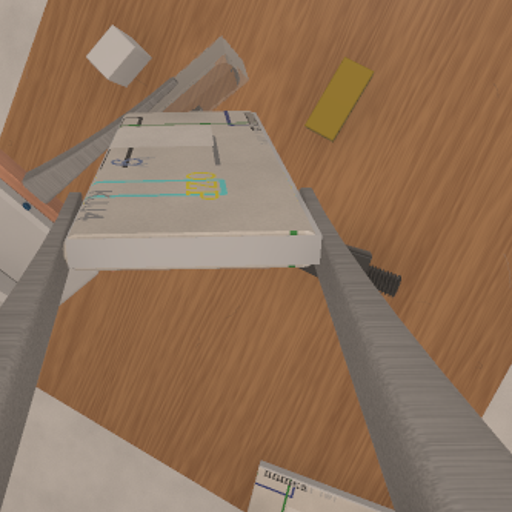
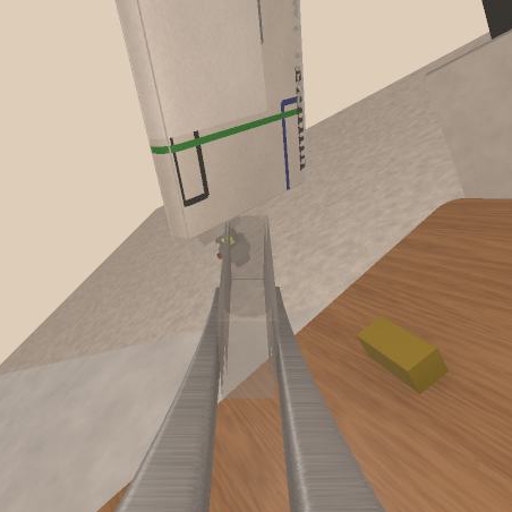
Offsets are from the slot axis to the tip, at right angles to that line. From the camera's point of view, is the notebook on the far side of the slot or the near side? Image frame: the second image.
The far side
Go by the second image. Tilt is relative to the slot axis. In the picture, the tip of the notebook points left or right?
right
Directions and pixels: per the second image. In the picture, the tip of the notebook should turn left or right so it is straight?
left
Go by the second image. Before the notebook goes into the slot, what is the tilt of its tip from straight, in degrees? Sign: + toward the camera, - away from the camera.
+6°
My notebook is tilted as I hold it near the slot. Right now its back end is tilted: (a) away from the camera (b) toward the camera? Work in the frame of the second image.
a
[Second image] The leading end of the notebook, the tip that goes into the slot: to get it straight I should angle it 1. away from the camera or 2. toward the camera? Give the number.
1
